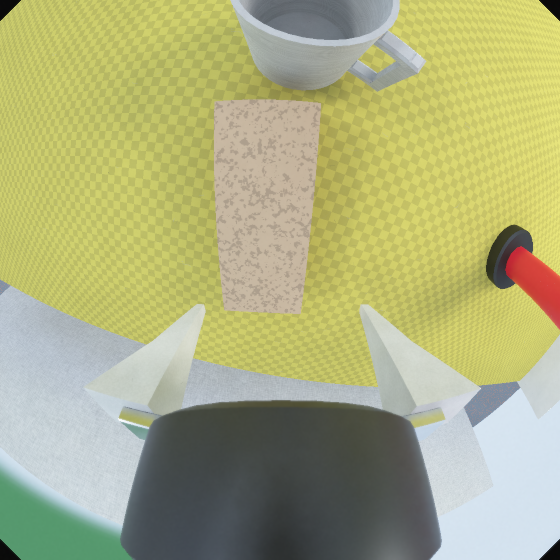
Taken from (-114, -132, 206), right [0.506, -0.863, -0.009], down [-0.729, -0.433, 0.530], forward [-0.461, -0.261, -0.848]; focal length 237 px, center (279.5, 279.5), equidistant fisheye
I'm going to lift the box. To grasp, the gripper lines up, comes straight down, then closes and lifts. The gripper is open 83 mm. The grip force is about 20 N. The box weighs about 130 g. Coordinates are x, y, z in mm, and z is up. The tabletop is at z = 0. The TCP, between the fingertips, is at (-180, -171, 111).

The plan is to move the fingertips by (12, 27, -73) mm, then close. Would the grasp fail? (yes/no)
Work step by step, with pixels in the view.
Open fingertips: (204, 221) and (314, 220)
Their height above the table: 38 mm
Way in: clear.
The fingers overlap it by 10 mm from their tips.
Width at the pads: 67 mm
Once gripped, the pads press on it head-on.
Weight: about 130 g
Center of mass: (265, 210), 3 mm horizontally from the middle of where it's gripped
The pads can hold that.
Answer: no

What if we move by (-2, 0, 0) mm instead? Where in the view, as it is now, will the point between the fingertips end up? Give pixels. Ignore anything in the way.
(280, 311)

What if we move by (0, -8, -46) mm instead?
(292, 271)

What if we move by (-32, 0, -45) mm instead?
(260, 299)

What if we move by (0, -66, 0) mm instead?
(371, 348)

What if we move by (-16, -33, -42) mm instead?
(309, 304)

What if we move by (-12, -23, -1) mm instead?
(305, 336)

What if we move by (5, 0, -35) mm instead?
(286, 268)

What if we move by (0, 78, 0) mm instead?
(144, 240)
